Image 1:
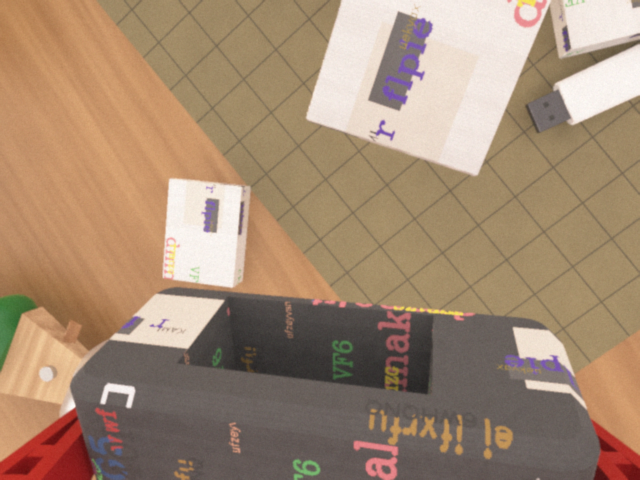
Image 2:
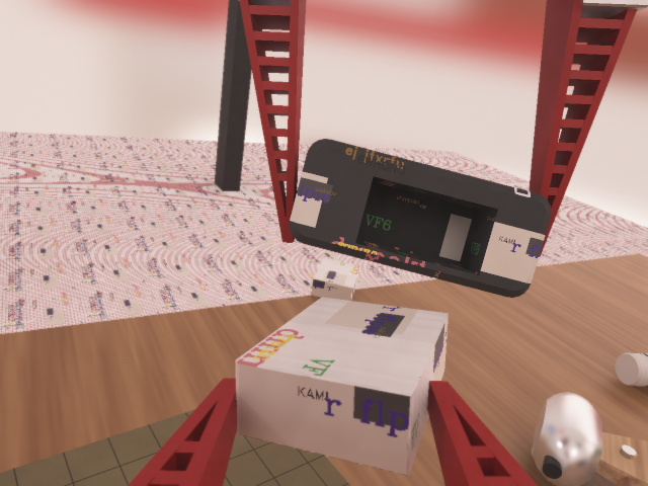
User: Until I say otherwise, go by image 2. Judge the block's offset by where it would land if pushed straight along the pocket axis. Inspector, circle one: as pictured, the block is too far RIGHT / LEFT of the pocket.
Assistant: Left
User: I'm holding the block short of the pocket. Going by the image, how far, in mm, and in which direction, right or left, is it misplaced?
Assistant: 15 mm, left
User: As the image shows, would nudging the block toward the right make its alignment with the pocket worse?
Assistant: No
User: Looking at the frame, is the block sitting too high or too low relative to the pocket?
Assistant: Too low
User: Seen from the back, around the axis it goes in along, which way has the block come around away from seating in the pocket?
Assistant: Counterclockwise
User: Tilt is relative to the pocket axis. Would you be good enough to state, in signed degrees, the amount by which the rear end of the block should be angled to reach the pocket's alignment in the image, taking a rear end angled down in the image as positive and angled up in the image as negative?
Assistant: -5°
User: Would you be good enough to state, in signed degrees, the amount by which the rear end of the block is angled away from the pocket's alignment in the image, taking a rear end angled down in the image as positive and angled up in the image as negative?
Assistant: +5°
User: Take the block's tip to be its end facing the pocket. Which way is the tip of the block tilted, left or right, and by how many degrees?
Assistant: Right, 20 degrees
